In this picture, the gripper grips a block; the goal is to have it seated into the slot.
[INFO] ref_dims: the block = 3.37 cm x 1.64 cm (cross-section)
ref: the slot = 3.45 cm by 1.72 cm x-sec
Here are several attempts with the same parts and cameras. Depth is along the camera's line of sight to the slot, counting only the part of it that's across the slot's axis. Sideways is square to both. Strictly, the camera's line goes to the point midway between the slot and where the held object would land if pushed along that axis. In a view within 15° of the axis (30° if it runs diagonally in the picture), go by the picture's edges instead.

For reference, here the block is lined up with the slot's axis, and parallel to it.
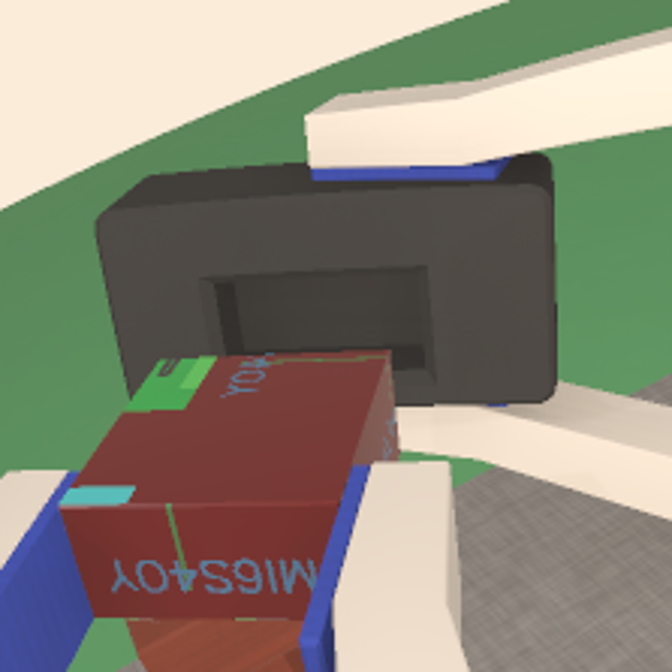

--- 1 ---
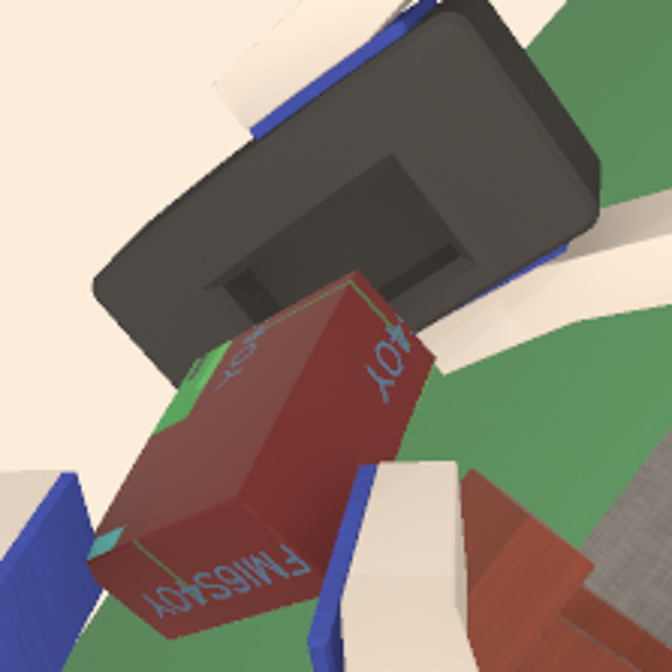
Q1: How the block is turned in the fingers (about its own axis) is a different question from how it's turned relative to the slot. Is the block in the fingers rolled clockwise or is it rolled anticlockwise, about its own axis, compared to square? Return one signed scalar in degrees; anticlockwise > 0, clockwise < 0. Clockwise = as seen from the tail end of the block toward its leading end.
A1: 34
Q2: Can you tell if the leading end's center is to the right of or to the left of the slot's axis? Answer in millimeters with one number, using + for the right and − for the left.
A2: 2.3
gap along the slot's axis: 19.3 mm

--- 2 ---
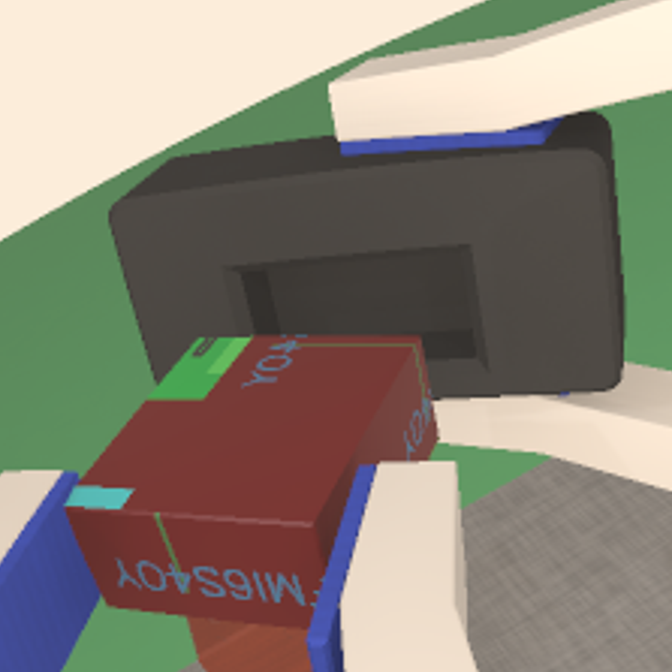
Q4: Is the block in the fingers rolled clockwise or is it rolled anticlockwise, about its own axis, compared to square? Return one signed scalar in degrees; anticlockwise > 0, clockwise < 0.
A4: 4
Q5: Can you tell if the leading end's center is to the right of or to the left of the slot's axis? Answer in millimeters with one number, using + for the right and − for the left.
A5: -0.1
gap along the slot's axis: 14.1 mm

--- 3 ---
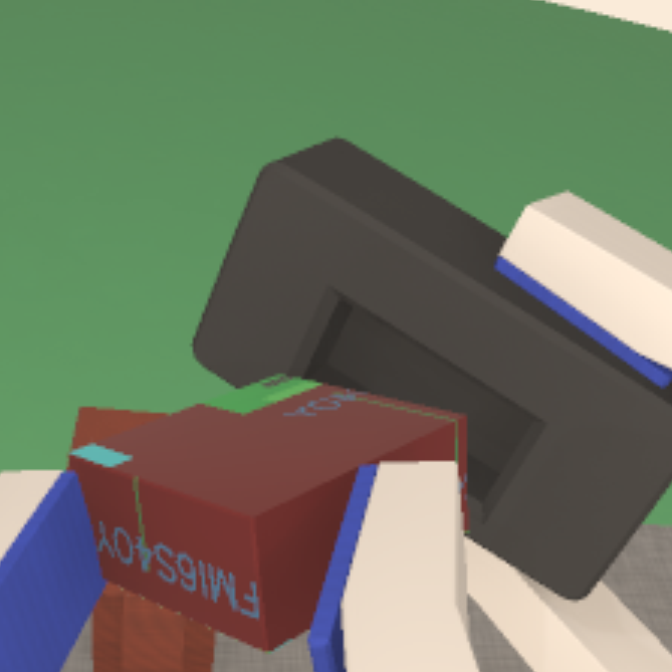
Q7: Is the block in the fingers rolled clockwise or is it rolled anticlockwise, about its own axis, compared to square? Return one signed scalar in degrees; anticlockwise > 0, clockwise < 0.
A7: -3
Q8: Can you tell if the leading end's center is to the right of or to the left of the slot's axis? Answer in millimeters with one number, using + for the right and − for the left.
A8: 0.3
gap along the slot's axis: 13.9 mm

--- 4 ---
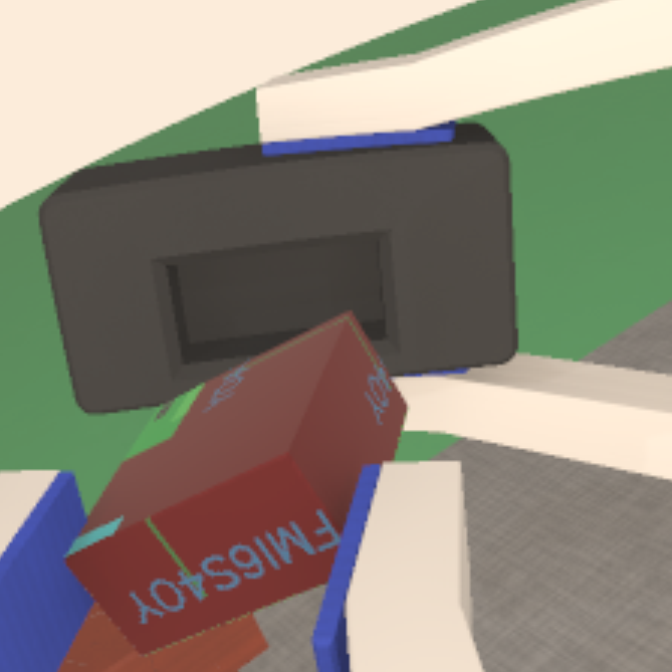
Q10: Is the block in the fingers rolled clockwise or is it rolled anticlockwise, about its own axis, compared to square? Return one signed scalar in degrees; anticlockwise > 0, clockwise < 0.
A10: 24
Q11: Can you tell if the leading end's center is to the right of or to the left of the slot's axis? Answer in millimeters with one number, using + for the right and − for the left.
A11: 1.9
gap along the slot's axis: 23.8 mm
